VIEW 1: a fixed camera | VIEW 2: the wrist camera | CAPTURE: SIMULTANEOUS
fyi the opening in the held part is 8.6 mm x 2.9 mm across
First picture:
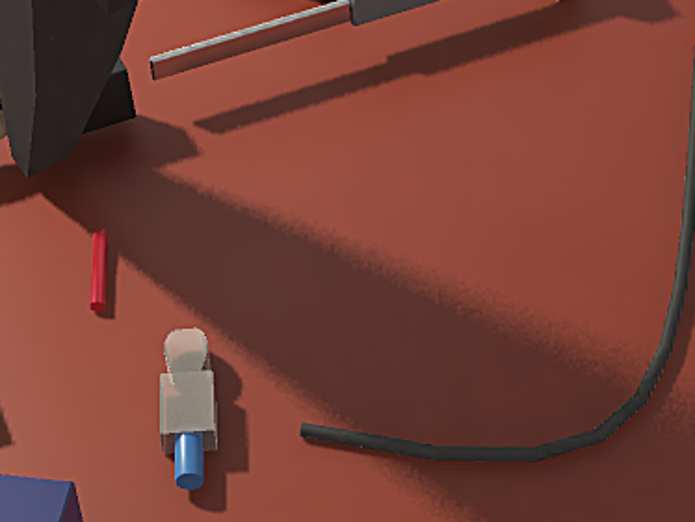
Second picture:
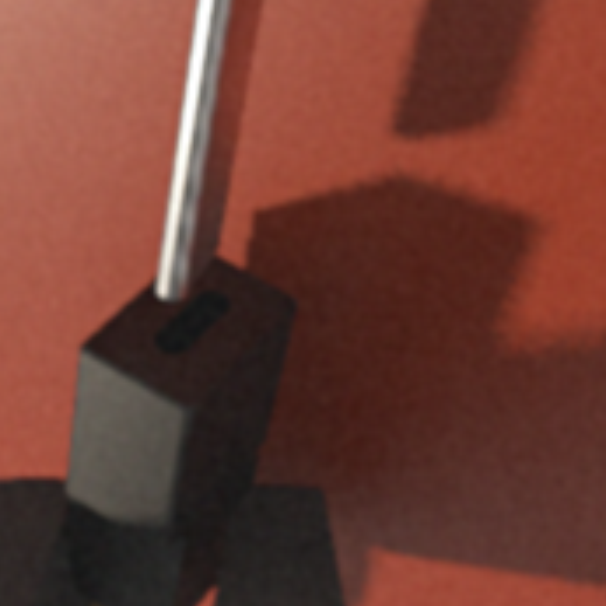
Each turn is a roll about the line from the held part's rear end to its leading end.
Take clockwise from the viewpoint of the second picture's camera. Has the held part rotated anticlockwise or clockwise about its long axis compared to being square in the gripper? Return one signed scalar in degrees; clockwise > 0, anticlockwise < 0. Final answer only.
+26
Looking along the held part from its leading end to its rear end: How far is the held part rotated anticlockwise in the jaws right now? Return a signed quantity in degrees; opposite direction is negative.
-26
